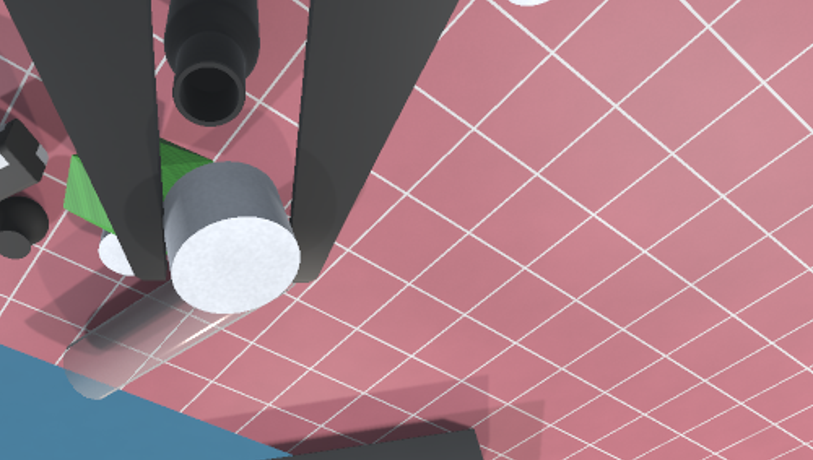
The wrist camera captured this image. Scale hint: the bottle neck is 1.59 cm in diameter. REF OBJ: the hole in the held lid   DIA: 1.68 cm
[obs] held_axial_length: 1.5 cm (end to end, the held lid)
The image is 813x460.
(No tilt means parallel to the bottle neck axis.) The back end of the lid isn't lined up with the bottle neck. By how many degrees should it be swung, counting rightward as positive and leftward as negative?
-10°

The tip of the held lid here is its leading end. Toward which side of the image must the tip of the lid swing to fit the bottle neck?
Right

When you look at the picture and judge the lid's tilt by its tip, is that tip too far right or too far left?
The tip is too far left.

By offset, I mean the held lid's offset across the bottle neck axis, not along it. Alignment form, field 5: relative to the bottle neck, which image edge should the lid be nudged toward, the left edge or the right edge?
Left edge

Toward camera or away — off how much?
1.1 mm away from the camera.

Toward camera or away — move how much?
1.1 mm toward the camera.

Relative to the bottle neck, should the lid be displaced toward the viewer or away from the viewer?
Toward the viewer
